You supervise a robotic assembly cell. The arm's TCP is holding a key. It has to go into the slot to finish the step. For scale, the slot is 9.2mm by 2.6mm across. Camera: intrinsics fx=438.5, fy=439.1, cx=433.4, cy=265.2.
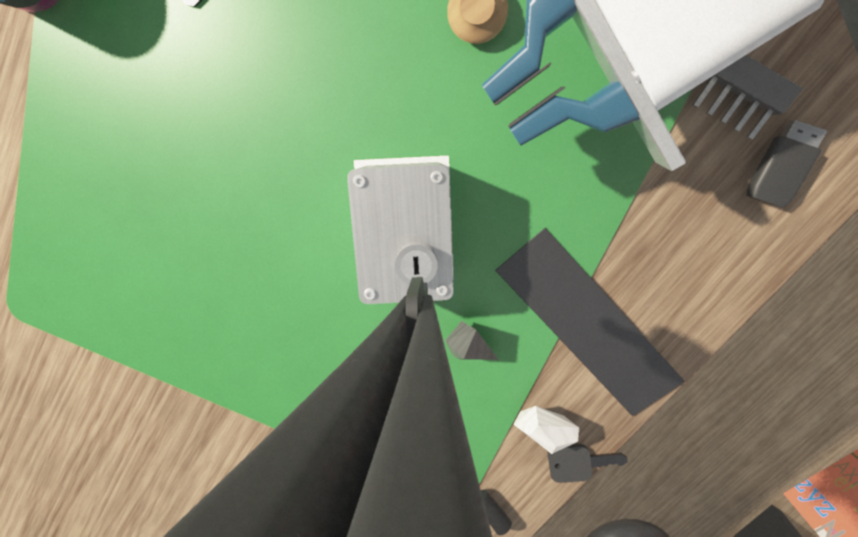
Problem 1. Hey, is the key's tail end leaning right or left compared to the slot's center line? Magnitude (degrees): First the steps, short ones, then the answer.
Tip at [425, 289]
10 mm back along its center line: [423, 297]
If it were straight, that would be at [425, 297]
The difference has a component of 1.9 px left
At about 2.73 px/mm, that's 1.9 / 2.73 = 0.7 mm
Its tail end leans asin(0.7 / 10) = 4° that way, so its tip points right
So: 4 degrees left
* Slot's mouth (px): [416, 265]
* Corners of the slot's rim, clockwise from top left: [412, 256], [418, 256], [419, 274], [414, 275]
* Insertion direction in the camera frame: [-0.02, -0.26, 0.97]
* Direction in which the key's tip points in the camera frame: [0.05, -0.26, 0.97]
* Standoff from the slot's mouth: 39.0 mm
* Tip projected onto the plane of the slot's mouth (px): [424, 263]
